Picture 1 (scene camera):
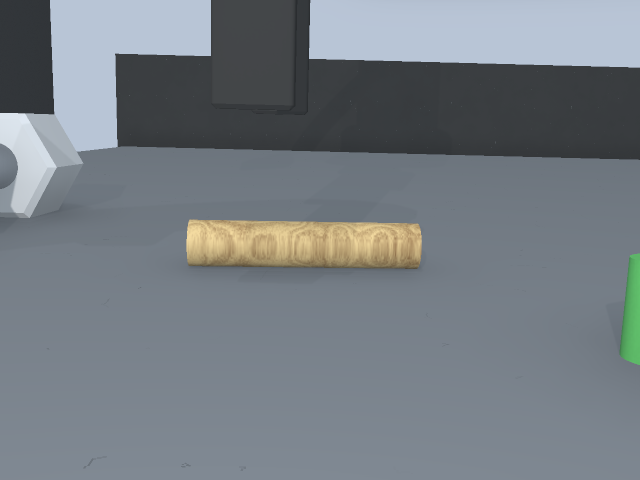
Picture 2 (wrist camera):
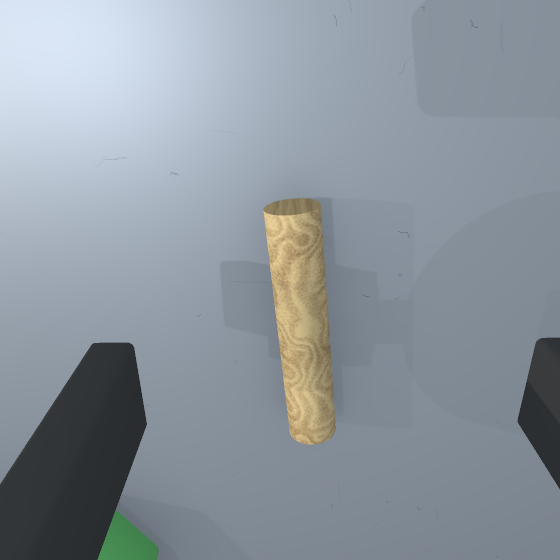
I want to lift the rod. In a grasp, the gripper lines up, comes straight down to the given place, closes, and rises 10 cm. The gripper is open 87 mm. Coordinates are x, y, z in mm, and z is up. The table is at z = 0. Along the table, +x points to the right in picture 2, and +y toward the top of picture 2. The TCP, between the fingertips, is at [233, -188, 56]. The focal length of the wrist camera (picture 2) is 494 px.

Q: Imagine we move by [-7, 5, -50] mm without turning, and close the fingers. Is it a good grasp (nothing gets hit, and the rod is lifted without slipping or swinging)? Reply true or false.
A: true

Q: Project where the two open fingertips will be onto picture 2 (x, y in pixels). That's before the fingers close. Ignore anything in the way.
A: [160, 273] and [436, 270]

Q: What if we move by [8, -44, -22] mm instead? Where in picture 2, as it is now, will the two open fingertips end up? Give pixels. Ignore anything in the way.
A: [201, 456] and [487, 454]

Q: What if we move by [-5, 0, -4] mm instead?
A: [125, 372] and [492, 368]

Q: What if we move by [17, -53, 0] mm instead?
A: [228, 542] and [547, 540]

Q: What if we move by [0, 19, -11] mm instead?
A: [145, 288] and [519, 283]

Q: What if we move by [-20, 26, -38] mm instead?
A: [95, 221] and [408, 216]
